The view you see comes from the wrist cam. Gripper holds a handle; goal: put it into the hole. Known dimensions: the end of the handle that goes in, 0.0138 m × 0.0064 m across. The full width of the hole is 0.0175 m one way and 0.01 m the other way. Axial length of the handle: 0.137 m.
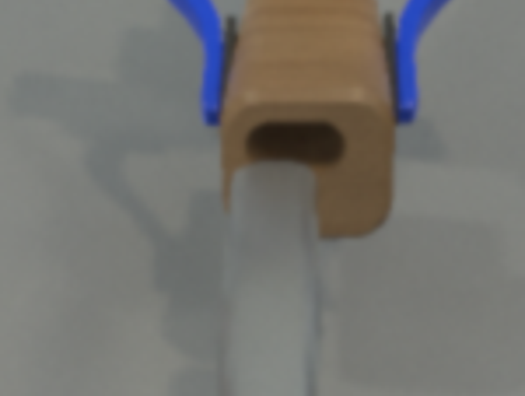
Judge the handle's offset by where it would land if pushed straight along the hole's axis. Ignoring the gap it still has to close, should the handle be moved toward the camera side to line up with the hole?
Yes
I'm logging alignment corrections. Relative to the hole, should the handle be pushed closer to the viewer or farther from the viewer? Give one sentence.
It should be pushed closer to the viewer.
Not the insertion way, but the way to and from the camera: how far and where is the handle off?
1.4 mm too far from the camera
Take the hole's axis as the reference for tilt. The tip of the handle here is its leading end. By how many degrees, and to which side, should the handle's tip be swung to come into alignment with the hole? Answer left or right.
2 degrees, right
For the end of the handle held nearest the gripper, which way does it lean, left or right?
right
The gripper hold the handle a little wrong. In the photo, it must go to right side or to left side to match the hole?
Right side
